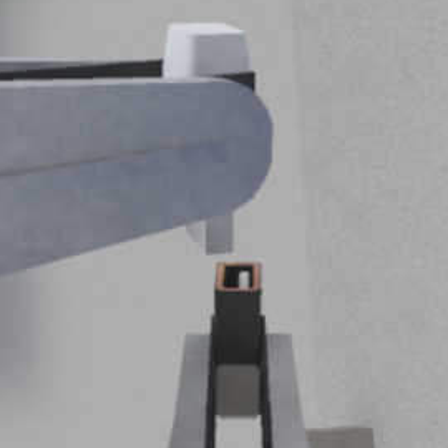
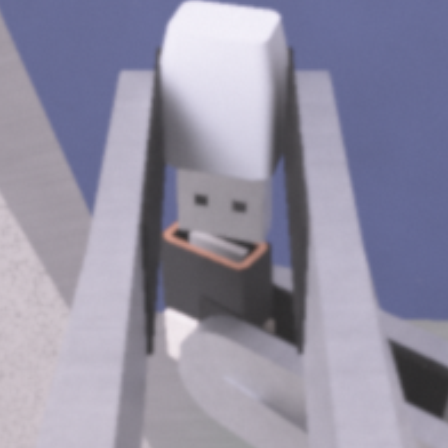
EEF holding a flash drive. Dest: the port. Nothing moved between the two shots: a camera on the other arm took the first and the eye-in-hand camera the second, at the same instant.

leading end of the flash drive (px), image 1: x=208, y=242
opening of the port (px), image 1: x=238, y=276
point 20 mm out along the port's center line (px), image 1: x=238, y=155
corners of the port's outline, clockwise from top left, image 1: x=224, y=264, x=254, y=264, x=254, y=288, x=221, y=288
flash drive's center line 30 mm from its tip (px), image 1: x=205, y=40
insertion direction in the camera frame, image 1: [-0.01, 0.90, 0.44]
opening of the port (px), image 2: x=214, y=240
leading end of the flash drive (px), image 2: x=224, y=227
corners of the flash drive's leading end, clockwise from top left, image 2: x=187, y=210, x=271, y=225, x=263, y=245, x=177, y=229
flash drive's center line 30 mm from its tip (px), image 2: x=224, y=33
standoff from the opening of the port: 7.5 mm
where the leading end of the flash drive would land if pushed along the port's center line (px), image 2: x=227, y=270
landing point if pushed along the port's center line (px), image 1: x=209, y=286
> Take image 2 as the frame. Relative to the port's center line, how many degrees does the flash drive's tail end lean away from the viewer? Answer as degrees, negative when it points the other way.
-1.4
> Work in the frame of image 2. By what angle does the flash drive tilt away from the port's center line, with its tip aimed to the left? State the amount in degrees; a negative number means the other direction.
2.1
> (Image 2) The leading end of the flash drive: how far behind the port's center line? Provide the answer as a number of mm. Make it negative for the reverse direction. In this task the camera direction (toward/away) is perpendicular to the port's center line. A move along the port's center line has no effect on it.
-7.1
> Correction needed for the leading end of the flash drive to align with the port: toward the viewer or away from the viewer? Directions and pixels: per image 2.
away
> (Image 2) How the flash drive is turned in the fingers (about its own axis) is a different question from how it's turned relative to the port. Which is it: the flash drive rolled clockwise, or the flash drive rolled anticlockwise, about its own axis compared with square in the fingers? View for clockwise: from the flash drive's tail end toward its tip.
clockwise
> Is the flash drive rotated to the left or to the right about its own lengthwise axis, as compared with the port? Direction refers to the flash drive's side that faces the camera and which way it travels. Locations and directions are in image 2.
right
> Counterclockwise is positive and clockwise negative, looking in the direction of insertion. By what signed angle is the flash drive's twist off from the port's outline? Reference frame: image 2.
+19.3°
